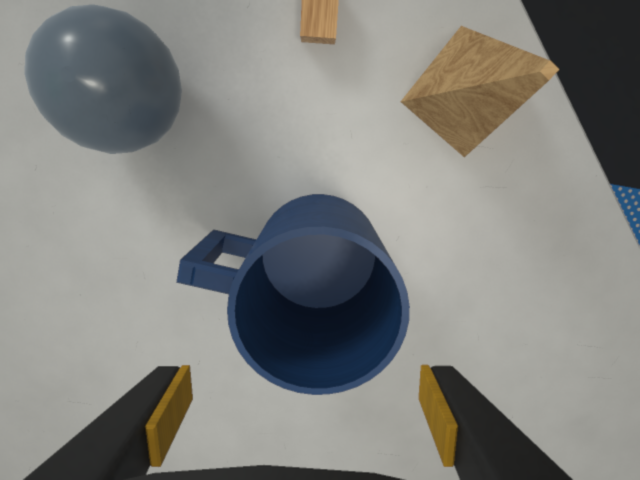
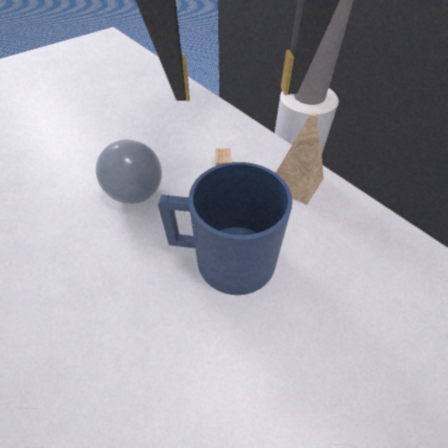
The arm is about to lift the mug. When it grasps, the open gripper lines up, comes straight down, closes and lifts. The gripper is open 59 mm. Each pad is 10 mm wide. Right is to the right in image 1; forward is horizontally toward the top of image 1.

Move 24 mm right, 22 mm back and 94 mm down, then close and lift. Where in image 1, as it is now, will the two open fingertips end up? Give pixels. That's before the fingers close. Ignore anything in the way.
[300, 308] and [418, 308]

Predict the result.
It's held firmly, and lifts cleanly.
